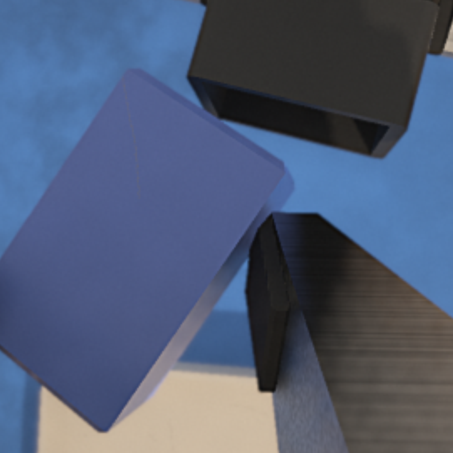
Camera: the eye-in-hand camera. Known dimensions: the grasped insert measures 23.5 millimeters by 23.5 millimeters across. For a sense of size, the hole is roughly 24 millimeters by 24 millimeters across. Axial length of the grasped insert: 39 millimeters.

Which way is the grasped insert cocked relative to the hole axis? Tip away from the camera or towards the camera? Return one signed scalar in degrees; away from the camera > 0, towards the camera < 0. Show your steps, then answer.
If it were straight, the grasped insert would be seen about 81° from end-on
It's seen about 87° from end-on
Its rear end leans 87 - 81 = 6° away from the camera, so its tip points towards the camera
Answer: -6
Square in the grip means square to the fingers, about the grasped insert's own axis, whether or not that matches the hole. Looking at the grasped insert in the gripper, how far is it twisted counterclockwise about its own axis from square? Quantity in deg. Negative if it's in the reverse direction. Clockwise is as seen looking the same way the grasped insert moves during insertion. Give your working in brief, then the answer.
Across its tip, its midline runs from (159, 86) to (289, 170)
Square in the fingers, that would run from (156, 82) to (287, 171)
So it's rolled about 17° counterclockwise
Answer: +17
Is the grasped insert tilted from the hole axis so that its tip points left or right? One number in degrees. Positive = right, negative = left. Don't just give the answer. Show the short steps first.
Tip at (222, 127)
30 mm back along its center line: (99, 308)
If it were straight, that would be at (161, 343)
The difference has a component of 71.3 px left
At about 7.39 px/mm, that's 71.3 / 7.39 = 9.6 mm
Its rear end leans asin(9.6 / 30) = 19° that way, so its tip points right
Answer: +19
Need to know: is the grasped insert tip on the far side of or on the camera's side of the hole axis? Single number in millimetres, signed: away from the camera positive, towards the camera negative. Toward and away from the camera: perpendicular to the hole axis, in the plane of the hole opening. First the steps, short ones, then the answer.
Tip at (222, 127), hole at (292, 121)
Gap along the axis ≈ 4.0 mm
Pushed straight in, it lands at (230, 99)
Its miss has a component of 5.9 px towards the camera
Scale that way ≈ 1.37 px/mm
Offset = 5.9 / 1.37 = 4.3 mm
Answer: -4.3
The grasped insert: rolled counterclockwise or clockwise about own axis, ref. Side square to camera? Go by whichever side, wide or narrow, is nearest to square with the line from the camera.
Counterclockwise
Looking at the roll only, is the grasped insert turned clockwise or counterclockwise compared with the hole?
Counterclockwise
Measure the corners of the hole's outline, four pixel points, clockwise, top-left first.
(200, 81), (390, 126), (370, 155), (218, 117)
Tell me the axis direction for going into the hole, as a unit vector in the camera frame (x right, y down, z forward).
[0.28, -0.96, 0.09]
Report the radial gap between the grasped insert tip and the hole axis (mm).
10.1 mm
